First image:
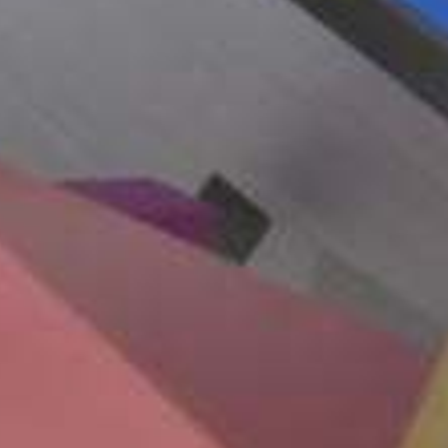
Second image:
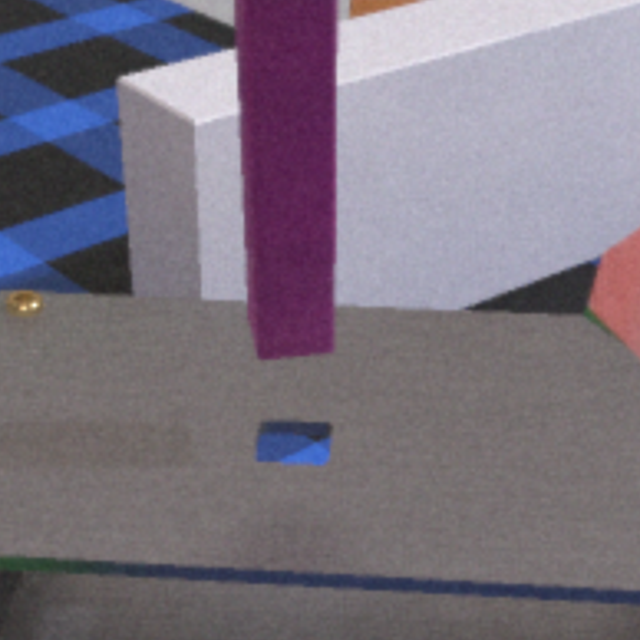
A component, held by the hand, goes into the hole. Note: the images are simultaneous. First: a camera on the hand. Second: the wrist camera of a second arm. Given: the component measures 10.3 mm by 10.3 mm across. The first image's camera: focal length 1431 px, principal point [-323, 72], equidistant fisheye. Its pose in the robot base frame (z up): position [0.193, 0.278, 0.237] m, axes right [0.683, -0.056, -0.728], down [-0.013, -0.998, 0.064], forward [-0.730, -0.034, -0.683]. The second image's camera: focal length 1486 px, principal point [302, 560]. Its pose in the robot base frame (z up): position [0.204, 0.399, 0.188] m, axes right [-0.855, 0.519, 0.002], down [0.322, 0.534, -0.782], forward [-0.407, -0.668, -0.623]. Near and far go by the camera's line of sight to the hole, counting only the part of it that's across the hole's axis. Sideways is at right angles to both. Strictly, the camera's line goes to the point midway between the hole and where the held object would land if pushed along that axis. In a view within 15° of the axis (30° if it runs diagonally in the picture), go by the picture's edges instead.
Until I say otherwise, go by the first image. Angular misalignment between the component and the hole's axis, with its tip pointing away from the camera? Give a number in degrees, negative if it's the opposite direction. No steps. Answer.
6

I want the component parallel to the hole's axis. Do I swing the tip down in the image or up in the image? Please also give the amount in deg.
Up, 4 degrees

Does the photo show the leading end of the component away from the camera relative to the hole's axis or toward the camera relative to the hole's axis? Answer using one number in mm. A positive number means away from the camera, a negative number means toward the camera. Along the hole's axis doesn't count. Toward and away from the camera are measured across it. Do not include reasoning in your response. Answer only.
-3

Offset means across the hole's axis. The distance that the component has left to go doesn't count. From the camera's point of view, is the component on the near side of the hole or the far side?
The near side.

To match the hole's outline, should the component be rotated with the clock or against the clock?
with

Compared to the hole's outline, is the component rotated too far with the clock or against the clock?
against

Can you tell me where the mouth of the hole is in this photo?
[222, 227]

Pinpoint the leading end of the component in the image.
[166, 232]

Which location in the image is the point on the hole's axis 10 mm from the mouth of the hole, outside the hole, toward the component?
[188, 239]

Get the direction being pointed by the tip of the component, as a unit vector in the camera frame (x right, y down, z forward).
[0.67, 0.04, 0.74]

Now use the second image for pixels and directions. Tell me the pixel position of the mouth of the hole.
[293, 441]

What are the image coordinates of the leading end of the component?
[290, 332]

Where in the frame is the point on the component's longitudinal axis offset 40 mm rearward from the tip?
[285, 47]

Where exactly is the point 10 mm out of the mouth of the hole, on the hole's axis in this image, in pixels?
[293, 381]

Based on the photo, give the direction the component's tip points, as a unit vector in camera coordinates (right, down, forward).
[0.01, 0.69, 0.72]

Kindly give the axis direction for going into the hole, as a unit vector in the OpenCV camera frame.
[0.00, 0.78, 0.62]

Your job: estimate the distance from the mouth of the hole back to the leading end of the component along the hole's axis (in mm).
19 mm

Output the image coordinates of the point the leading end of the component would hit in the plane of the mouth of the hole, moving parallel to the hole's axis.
[291, 454]

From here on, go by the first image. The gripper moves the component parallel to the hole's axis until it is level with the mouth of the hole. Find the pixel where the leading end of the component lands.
[235, 208]

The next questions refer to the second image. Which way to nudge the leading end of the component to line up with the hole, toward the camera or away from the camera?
Away

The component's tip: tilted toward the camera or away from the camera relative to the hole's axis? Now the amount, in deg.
Away, 8 degrees

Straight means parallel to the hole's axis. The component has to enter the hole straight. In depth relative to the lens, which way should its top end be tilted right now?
Away from the lens
